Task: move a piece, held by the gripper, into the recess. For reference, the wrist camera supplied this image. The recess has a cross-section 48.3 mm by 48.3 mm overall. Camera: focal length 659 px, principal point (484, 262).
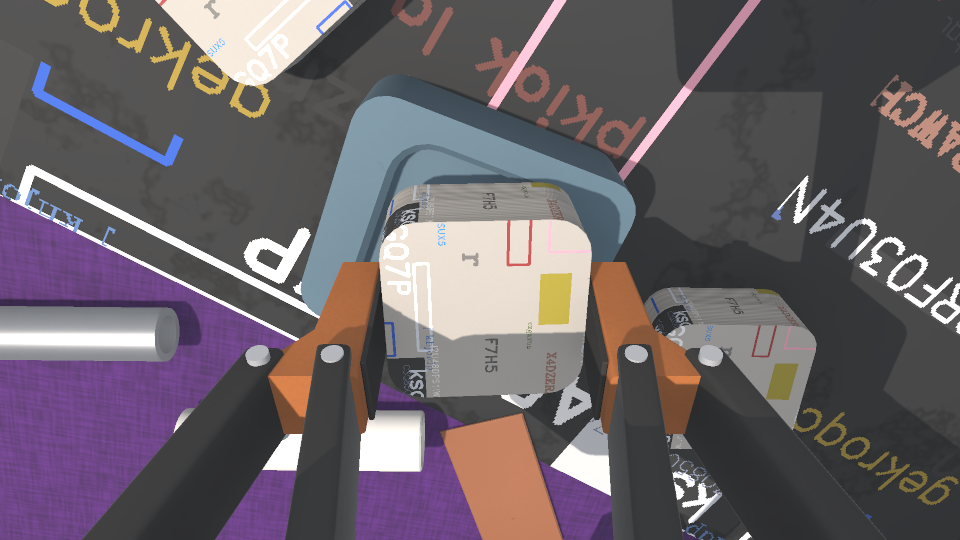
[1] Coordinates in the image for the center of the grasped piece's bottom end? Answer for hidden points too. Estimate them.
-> (481, 268)

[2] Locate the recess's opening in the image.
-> (461, 254)

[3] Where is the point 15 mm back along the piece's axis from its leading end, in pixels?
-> (484, 296)

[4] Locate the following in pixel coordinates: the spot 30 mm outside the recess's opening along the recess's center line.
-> (458, 310)

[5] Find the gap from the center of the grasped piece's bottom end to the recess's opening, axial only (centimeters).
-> 0.5

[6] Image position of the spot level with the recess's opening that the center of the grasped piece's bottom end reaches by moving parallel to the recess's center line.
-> (481, 259)

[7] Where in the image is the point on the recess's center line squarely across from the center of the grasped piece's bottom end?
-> (461, 262)

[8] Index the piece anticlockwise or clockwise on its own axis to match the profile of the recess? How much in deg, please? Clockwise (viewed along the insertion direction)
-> 22 degrees clockwise

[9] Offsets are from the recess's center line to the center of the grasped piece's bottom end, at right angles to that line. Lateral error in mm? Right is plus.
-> 5 mm

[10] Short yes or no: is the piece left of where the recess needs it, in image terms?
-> No

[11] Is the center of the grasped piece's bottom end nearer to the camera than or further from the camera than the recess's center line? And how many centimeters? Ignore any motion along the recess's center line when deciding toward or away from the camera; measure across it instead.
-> 0.2 cm further

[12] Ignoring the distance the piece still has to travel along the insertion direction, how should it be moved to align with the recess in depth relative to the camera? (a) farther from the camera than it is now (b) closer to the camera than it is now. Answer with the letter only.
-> b

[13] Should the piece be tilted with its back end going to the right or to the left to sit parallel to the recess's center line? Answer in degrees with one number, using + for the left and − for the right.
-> 3

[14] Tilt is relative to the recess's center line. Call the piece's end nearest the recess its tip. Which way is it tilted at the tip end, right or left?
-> left
